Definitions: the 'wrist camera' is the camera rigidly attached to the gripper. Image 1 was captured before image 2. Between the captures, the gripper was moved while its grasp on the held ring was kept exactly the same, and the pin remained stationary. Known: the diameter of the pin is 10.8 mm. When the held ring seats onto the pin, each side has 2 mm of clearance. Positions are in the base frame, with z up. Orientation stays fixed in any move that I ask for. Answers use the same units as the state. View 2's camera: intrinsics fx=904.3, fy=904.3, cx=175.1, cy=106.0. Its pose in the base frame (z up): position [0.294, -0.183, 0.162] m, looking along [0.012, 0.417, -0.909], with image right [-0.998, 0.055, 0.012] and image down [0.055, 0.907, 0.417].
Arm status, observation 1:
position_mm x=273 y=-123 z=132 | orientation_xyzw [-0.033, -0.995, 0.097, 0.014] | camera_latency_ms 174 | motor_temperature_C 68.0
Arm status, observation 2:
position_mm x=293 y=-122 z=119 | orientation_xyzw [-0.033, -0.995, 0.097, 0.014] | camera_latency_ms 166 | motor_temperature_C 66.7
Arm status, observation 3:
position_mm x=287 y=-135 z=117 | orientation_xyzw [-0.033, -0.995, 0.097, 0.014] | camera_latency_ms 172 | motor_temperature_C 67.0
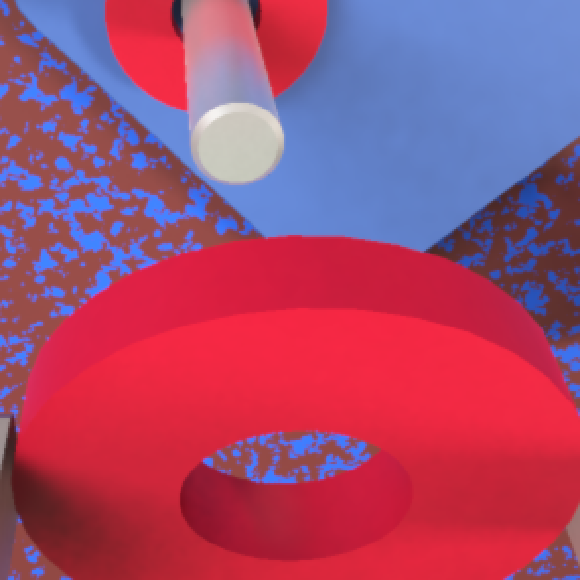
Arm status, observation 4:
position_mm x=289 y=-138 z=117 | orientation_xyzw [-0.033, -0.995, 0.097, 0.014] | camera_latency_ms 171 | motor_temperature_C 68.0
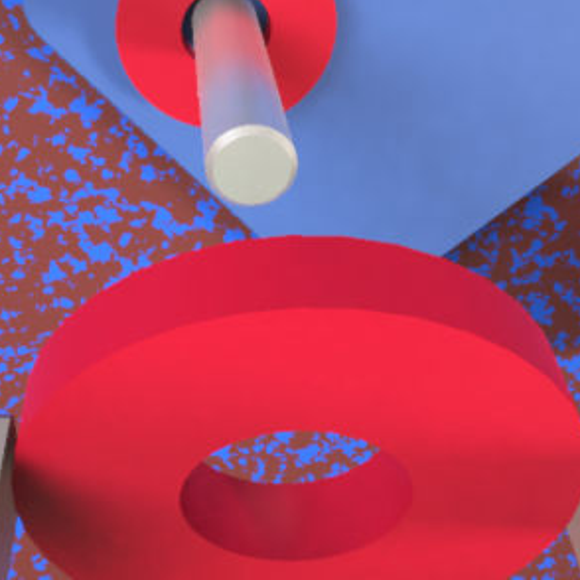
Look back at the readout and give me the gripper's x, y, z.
x=289 y=-138 z=117
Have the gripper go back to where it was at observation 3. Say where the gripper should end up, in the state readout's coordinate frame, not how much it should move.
x=287 y=-135 z=117
